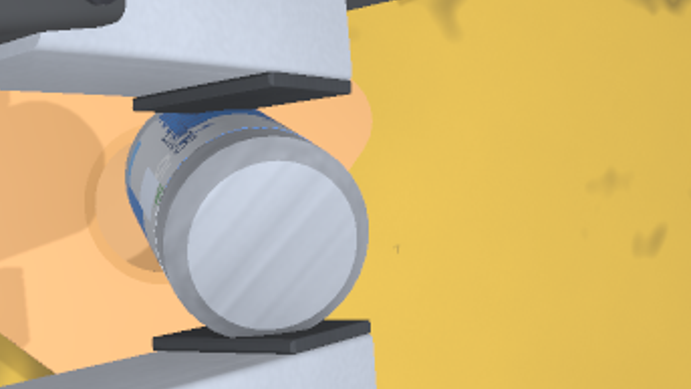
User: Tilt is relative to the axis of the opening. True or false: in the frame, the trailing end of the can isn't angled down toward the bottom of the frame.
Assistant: False
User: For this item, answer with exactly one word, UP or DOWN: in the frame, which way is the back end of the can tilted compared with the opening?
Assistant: DOWN
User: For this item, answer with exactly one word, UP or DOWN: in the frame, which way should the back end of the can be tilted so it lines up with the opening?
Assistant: UP
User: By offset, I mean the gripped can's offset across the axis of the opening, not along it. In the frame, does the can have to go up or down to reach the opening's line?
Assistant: It has to go down in the frame.
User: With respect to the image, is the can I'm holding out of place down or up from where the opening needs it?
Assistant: up
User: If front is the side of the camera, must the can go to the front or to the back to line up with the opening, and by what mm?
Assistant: To the back, 3.3 mm.
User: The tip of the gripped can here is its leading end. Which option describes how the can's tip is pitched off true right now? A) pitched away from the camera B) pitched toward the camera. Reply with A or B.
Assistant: A
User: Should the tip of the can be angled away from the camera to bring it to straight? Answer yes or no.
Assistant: no
